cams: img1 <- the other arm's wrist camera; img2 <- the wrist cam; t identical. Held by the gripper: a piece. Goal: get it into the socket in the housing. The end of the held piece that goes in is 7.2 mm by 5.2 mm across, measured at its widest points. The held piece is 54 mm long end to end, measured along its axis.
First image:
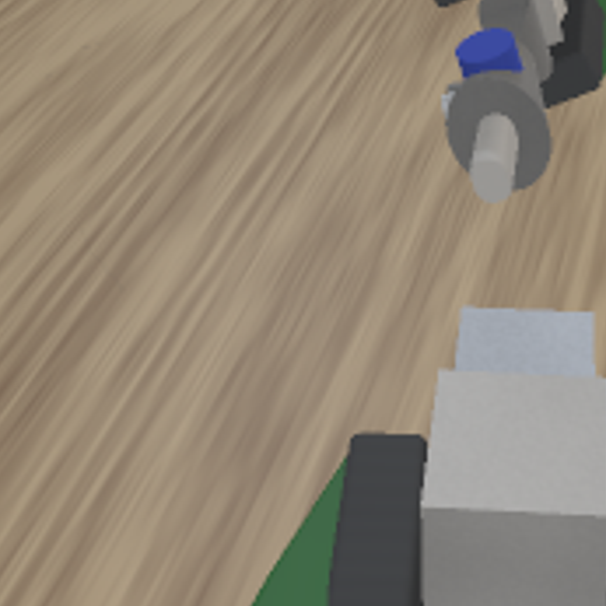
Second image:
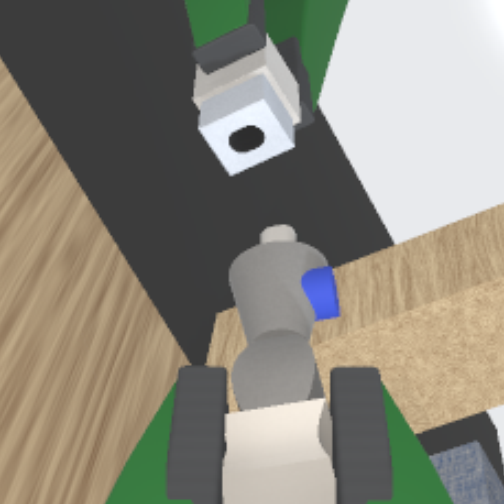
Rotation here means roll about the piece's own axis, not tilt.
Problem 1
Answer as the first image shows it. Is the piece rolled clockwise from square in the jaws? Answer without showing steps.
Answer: yes

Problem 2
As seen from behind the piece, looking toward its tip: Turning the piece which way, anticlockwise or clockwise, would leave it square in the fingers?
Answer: clockwise

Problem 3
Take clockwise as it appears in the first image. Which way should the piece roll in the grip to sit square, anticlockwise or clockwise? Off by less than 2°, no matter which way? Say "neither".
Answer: anticlockwise
